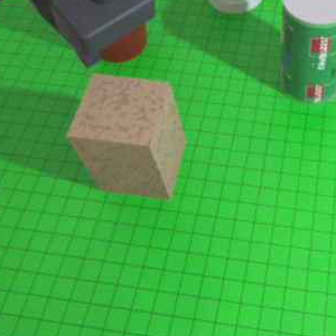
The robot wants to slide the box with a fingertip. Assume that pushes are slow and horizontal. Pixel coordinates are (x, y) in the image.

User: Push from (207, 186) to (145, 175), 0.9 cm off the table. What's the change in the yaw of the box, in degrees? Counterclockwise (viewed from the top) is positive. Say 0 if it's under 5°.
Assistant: -39
